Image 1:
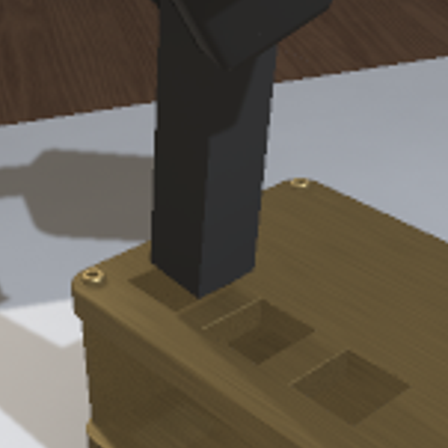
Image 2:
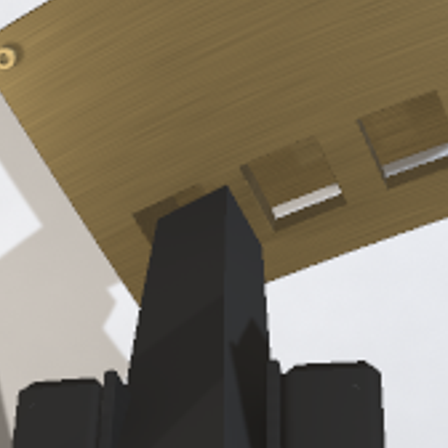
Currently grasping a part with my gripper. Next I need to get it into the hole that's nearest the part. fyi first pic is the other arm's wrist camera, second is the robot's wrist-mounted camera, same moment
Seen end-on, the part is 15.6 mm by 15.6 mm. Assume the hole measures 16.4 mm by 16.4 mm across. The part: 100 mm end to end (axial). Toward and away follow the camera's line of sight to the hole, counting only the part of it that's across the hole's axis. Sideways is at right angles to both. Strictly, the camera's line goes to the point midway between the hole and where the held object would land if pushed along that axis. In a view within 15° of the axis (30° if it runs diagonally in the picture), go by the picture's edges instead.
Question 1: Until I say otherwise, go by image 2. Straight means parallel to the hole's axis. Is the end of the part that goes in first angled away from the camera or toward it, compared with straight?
away
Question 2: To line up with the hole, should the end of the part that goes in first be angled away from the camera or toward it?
toward
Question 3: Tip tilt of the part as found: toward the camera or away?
As found, the tip is tilted 5° away from the camera.
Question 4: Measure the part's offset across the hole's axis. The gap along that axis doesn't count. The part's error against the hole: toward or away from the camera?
Toward
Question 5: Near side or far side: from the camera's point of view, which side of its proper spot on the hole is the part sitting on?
Near side
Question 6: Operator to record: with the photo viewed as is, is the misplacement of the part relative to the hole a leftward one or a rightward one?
Rightward
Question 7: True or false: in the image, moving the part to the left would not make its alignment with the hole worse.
True
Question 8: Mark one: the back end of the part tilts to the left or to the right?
right
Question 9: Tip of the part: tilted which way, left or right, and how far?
5° to the left
